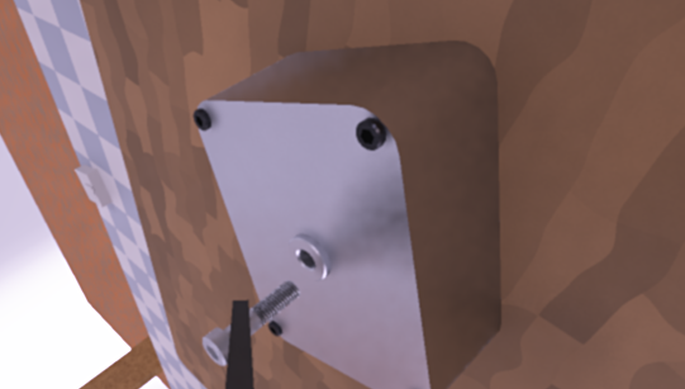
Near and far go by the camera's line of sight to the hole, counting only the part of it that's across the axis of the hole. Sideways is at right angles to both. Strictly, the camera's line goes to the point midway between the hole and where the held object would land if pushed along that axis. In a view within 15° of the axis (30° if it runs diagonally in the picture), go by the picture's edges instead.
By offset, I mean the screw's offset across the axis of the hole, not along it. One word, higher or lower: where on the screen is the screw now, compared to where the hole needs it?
lower
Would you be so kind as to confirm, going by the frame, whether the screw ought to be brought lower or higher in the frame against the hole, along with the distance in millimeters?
Higher, 4.0 mm
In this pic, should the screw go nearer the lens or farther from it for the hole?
Nearer
